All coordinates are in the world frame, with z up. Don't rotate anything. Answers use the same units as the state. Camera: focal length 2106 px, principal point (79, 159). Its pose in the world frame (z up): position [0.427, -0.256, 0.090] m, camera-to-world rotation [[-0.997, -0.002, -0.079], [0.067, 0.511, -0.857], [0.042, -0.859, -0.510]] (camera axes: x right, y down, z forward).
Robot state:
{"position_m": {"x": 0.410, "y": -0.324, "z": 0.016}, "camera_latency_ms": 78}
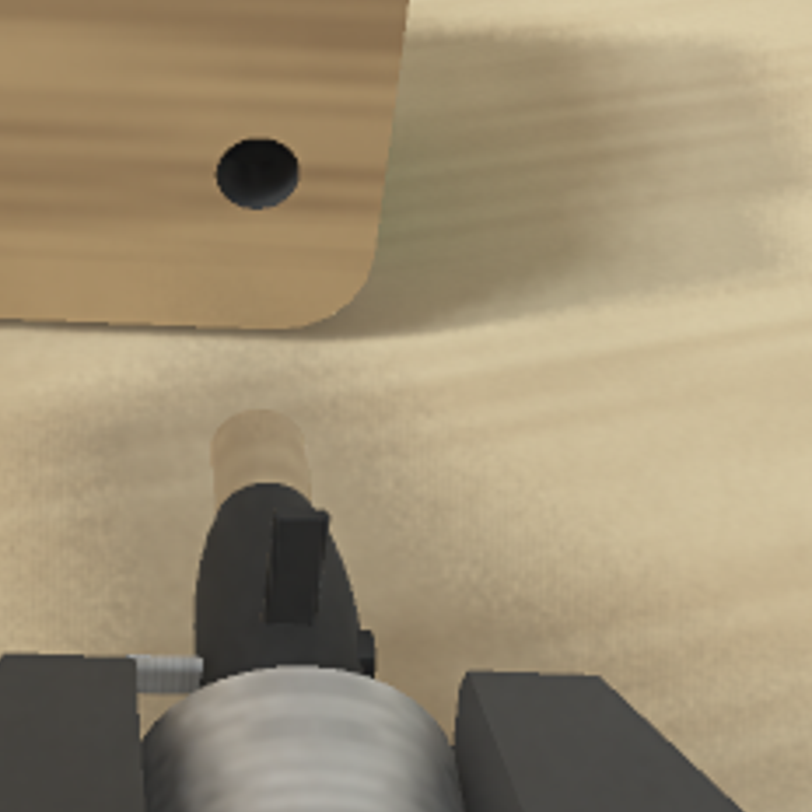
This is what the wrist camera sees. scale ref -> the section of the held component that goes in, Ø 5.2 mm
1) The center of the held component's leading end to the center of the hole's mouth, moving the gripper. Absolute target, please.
{"x": 0.405, "y": -0.358, "z": 0.013}
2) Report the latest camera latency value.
78 ms
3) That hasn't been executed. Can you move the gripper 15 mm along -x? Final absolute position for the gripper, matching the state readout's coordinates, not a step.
{"x": 0.395, "y": -0.324, "z": 0.016}
